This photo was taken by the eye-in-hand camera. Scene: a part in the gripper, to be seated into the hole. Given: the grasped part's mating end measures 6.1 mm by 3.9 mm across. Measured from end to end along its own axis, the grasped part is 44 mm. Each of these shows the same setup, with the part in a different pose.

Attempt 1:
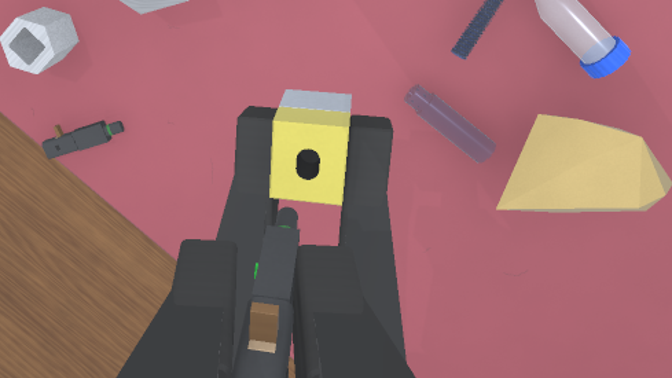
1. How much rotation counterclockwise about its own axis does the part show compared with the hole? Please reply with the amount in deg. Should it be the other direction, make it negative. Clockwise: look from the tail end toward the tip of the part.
-1
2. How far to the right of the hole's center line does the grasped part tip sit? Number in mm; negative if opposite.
-1.5
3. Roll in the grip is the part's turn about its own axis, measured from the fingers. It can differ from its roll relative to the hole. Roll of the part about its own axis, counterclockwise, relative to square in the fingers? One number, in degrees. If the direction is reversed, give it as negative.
1
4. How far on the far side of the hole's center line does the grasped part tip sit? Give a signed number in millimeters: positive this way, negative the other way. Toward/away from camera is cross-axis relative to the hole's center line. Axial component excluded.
4.9
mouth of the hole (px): (307, 164)
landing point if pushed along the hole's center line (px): (296, 183)
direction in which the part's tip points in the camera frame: [0.18, -0.49, 0.85]

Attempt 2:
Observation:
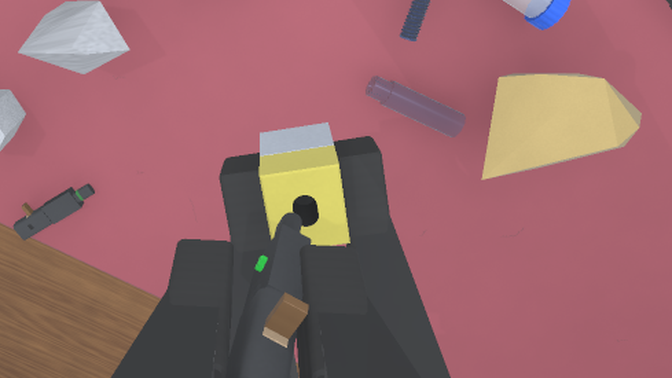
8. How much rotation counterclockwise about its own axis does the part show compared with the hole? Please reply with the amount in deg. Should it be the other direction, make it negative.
-37
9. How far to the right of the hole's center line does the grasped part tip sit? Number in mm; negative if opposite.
-3.4
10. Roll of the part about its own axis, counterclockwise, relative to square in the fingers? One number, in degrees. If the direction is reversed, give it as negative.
-25
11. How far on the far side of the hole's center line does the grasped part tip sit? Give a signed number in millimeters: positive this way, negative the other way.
-0.5
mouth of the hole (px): (305, 211)
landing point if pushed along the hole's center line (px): (288, 210)
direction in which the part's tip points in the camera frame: [0.20, -0.40, 0.89]

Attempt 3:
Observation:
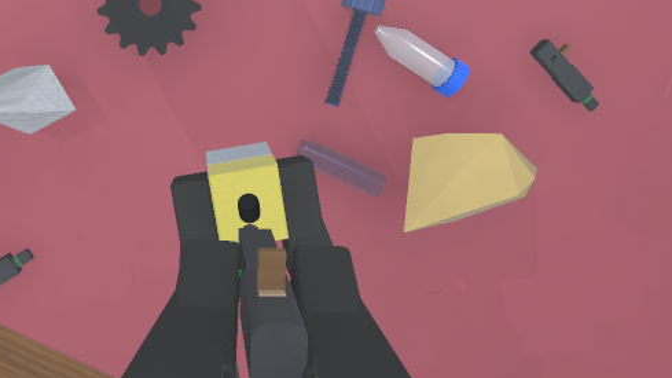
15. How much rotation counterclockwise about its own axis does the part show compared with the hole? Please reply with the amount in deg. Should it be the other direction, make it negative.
-11
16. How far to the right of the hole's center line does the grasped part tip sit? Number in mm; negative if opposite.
-1.4
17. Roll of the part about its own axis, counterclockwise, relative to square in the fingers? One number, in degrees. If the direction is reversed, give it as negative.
1
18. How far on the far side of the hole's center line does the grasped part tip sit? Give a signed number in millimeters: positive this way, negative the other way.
-0.9
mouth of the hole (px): (249, 208)
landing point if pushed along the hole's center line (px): (242, 206)
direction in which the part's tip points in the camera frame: [-0.05, -0.18, 0.98]

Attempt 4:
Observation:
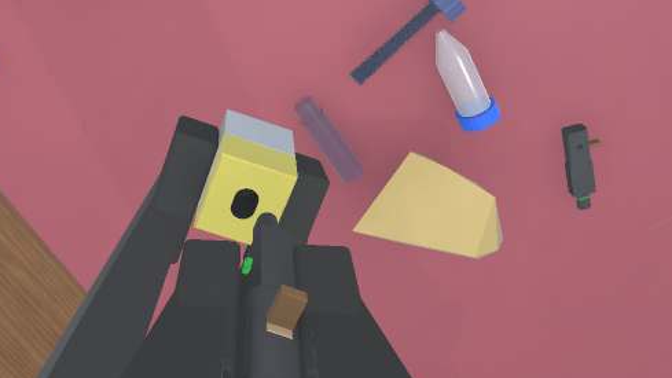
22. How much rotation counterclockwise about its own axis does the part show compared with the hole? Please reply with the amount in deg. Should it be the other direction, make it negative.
-2
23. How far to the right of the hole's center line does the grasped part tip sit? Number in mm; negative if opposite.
4.1
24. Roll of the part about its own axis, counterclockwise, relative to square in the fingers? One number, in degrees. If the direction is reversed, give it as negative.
-19
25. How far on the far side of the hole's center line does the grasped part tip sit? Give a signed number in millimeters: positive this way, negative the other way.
1.6
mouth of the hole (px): (244, 204)
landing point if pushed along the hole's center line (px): (264, 211)
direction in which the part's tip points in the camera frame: [0.04, -0.38, 0.92]

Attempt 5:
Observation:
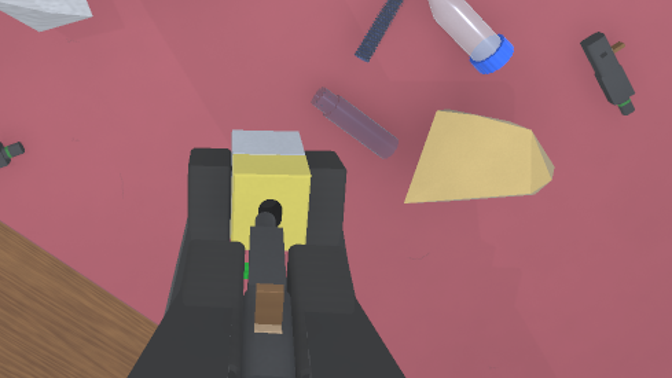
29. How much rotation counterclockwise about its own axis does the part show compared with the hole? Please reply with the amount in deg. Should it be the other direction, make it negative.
0
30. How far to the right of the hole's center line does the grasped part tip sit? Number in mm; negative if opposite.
-1.3
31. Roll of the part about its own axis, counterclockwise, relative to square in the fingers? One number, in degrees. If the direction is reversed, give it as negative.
0
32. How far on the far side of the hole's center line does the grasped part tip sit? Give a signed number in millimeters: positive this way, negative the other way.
-2.8
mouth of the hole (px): (270, 214)
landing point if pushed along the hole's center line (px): (262, 203)
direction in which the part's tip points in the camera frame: [0.04, -0.38, 0.92]

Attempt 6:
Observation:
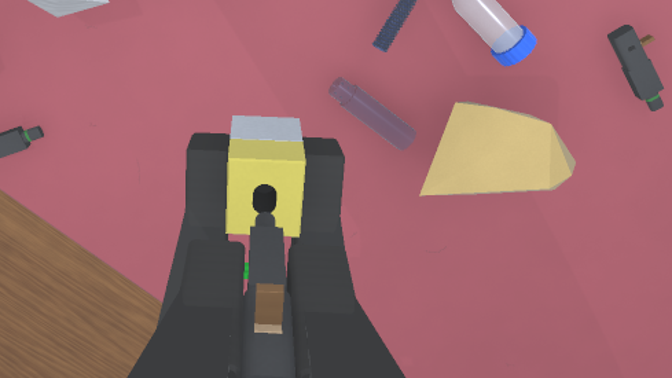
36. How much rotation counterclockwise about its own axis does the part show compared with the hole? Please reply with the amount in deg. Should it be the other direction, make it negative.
0
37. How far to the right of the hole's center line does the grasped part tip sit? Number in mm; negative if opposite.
0.0
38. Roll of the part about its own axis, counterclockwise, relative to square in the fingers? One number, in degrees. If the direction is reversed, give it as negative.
0
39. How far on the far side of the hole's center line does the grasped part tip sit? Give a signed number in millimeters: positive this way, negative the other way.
0.0
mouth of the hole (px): (264, 199)
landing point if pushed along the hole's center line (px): (264, 199)
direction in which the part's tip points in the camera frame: [0.04, -0.38, 0.92]

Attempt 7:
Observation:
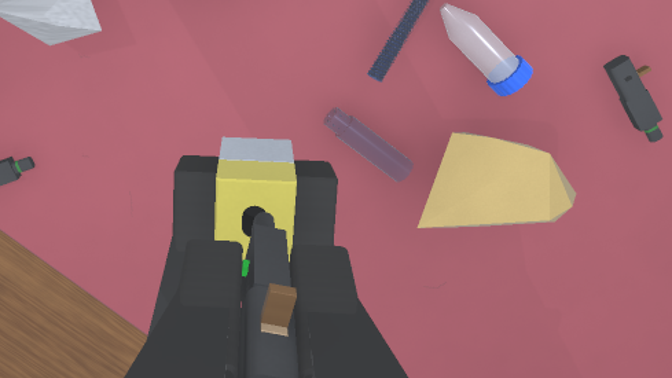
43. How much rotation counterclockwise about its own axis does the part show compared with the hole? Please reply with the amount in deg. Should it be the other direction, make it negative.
-10
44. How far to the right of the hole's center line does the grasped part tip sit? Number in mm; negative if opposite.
1.7
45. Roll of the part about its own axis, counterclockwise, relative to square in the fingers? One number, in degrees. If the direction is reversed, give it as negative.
-10
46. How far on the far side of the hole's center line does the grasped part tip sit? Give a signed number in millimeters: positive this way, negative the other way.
-1.3
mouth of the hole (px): (254, 221)
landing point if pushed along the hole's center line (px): (262, 215)
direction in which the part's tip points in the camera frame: [0.03, -0.39, 0.92]

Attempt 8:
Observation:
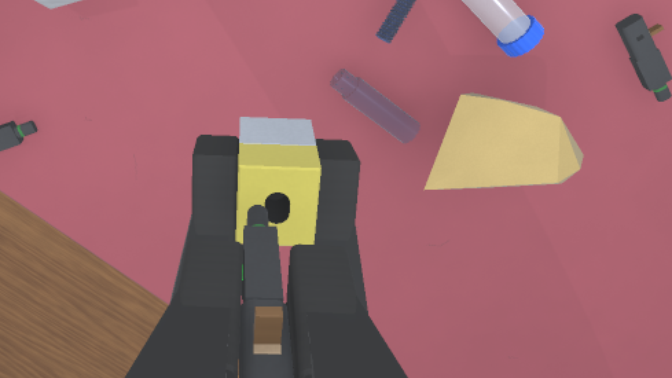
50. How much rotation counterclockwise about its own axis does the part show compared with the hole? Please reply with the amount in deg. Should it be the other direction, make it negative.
0
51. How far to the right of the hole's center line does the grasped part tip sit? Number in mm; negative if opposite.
-3.9
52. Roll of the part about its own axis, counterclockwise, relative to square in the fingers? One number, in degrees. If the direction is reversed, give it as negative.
0
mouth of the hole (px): (277, 208)
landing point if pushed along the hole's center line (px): (257, 208)
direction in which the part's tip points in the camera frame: [0.00, -0.51, 0.86]
